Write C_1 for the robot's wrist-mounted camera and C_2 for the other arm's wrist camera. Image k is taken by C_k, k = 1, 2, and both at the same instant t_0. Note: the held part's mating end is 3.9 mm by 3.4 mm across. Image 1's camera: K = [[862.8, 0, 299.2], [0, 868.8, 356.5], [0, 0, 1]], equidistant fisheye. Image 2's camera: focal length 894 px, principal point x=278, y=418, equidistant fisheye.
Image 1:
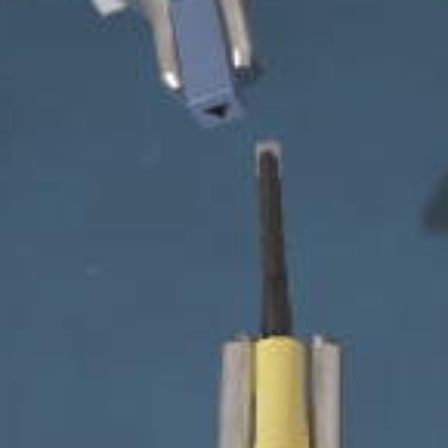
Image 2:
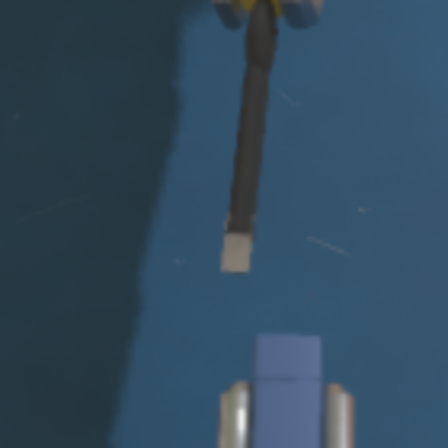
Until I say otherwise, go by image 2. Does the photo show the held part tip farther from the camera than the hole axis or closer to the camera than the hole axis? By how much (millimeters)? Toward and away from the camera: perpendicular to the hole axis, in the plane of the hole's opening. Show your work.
Image 2: leading end at x=236, y=273, hole at x=287, y=348
Image 1: leading end at x=267, y=146, hole at x=218, y=110
Let g be the gap along the axis, d the offset away from image 2's camera, and s the offset to the right in image 2
s ≈ -7.4 mm
In image 2 it looks 10.5 mm out along the axis: 0.91 g - 0.42 d - 0.01 s = 10.5
In image 1 it looks 7.6 mm out along the axis: 0.84 g + 0.53 d + 0.12 s = 7.6
Solving: g = 10.9 mm, d = -1.2 mm
=> 1.2 mm closer
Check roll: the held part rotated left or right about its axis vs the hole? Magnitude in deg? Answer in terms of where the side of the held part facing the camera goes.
Hard to tell from this view: somewhere between 35° left and 19° right. I'd look again from closer, or from another side.
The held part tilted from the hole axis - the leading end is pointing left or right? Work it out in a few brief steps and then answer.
Leading end at x=236, y=273
30 mm back along its center line: x=257, y=75
If it were straight, that would be at x=244, y=108
The difference has a component of 12.7 px right
At about 6.61 px/mm, that's 12.7 / 6.61 = 1.9 mm
Its tail end leans asin(1.9 / 30) = 4° that way, so its leading end points left
=> left
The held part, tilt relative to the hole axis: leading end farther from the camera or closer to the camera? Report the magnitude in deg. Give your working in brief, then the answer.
Leading end at x=236, y=273
30 mm back along its center line: x=257, y=75
If it were straight, that would be at x=244, y=108
The difference has a component of 40.7 px closer to the camera
At about 4.25 px/mm, that's 40.7 / 4.25 = 9.6 mm
Its tail end leans asin(9.6 / 30) = 19° that way, so its leading end points farther from the camera
=> 19° farther
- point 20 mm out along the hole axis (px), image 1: x=238, y=209
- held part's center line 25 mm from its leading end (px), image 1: x=273, y=260
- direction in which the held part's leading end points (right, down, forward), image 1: [-0.06, -0.83, 0.55]
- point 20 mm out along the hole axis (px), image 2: x=289, y=224
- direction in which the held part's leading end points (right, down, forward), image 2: [-0.09, 1.00, -0.03]
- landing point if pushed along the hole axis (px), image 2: x=233, y=343
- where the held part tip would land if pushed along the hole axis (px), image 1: x=256, y=94
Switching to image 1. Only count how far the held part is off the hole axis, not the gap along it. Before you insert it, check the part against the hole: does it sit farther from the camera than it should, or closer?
Closer
